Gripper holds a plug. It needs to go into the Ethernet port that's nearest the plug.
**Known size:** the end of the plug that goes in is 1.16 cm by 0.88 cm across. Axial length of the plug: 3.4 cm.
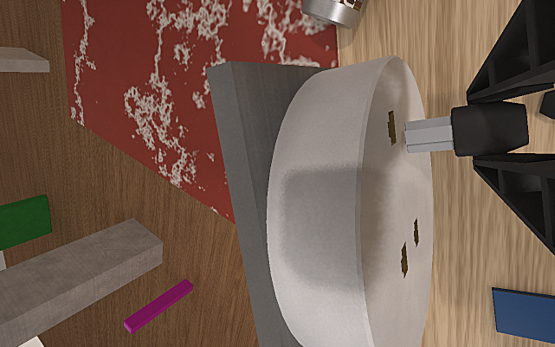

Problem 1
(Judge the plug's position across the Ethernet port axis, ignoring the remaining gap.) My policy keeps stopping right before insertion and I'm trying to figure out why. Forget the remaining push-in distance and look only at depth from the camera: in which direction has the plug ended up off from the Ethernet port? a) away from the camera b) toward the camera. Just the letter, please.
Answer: a

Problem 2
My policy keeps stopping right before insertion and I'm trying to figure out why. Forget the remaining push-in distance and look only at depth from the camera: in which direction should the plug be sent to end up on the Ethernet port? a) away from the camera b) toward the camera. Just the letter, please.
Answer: b

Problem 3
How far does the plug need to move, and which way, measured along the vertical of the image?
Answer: 4.1 mm toward the top

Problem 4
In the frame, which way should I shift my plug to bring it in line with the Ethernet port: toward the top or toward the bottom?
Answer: top

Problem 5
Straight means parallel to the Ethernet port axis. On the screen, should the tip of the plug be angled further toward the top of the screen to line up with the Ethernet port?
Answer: Yes
